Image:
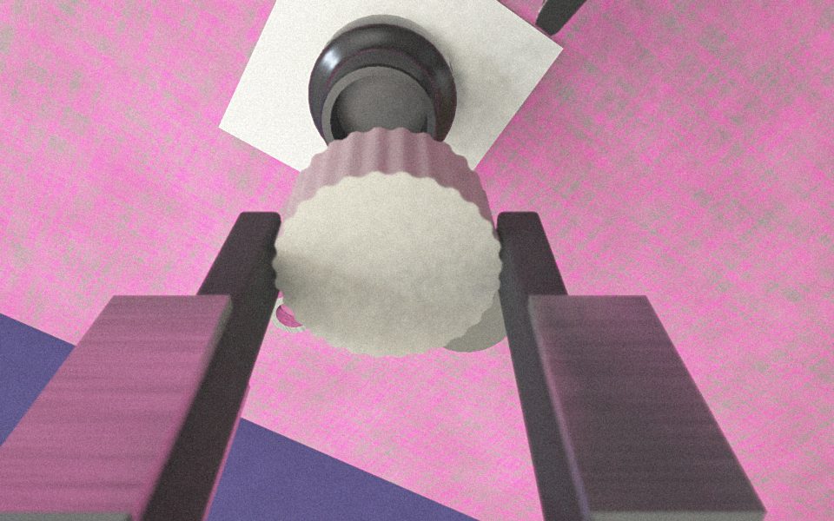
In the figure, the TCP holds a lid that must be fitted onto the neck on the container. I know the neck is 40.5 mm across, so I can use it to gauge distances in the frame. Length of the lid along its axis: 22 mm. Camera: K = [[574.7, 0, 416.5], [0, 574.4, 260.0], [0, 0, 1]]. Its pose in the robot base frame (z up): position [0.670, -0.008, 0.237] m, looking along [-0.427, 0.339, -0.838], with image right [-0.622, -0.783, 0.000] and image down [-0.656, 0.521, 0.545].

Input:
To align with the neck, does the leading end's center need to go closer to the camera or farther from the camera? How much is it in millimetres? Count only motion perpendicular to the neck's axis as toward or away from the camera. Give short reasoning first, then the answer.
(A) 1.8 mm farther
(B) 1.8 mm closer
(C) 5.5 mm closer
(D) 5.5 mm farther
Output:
Leading end at (389, 221), neck at (378, 124)
Gap along the axis ≈ 69.3 mm
Pushed straight on, it lands at (397, 122)
Its miss has a component of 5.0 px closer to the camera
Scale that way ≈ 2.83 px/mm
Offset = 5.0 / 2.83 = 1.8 mm
=> A
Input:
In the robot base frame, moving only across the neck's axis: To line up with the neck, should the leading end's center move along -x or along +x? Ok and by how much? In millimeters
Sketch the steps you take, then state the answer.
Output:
Move right ≈ -6.3 mm, along [-0.73, -0.69, 0.00]
Move farther from the camera ≈ 1.8 mm, along [-0.69, 0.73, 0.00]
x: -6.3 × -0.73 + 1.8 × -0.69 = 3.4 mm
=> +x, 3.4 mm
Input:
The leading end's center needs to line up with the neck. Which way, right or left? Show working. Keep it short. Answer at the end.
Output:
Leading end at (389, 221), neck at (378, 124)
Gap along the axis ≈ 69.3 mm
Pushed straight on, it lands at (397, 122)
Its miss has a component of 18.4 px right
Scale that way ≈ 2.94 px/mm
Offset = 18.4 / 2.94 = 6.3 mm
=> left
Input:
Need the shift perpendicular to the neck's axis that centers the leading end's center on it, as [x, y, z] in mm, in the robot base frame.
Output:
[3.3, 5.6, 0.0]
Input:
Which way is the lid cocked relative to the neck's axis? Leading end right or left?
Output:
left
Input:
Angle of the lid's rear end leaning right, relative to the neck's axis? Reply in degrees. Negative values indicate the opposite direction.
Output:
2
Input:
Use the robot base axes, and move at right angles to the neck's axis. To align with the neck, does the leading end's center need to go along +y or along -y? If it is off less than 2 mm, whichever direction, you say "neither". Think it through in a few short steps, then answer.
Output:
Move right ≈ -6.3 mm, along [-0.73, -0.69, 0.00]
Move farther from the camera ≈ 1.8 mm, along [-0.69, 0.73, 0.00]
y: -6.3 × -0.69 + 1.8 × 0.73 = 5.7 mm
=> +y
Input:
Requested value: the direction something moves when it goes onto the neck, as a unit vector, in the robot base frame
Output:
[0.00, 0.00, -1.00]
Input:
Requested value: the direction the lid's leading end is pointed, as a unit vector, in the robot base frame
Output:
[0.04, 0.00, -1.00]
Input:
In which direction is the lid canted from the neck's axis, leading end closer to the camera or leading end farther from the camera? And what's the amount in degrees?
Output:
closer, 2°
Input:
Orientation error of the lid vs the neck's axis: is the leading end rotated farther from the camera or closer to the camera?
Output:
closer
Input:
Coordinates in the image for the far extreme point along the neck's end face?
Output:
(373, 176)
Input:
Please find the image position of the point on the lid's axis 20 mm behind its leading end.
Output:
(388, 270)
